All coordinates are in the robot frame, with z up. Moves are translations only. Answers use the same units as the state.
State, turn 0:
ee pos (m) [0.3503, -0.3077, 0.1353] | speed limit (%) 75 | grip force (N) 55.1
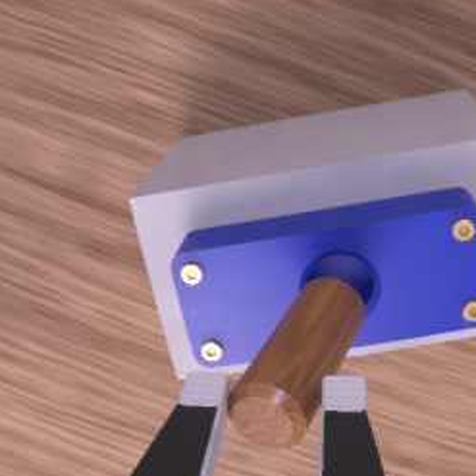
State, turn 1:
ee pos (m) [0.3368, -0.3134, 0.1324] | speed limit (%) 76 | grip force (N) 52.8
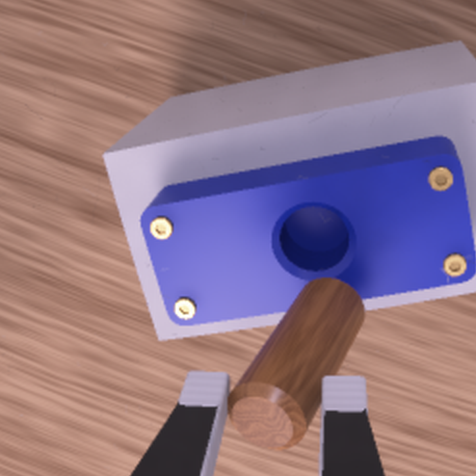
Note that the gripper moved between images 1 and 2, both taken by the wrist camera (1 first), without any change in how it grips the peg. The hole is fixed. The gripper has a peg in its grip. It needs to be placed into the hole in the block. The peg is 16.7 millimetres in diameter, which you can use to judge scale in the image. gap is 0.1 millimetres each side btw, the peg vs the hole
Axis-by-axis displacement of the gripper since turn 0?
[-0.0135, -0.0057, -0.0029]

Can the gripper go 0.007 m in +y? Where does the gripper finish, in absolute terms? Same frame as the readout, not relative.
[0.3368, -0.3064, 0.1324]
